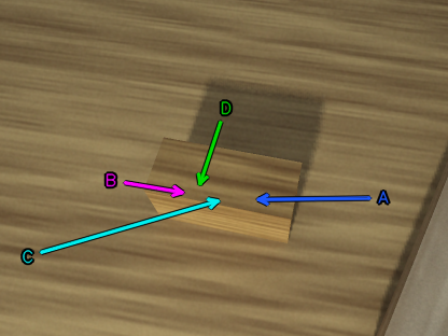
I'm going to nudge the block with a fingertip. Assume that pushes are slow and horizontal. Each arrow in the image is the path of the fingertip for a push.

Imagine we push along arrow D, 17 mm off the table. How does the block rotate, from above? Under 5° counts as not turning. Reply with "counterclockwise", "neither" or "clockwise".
counterclockwise
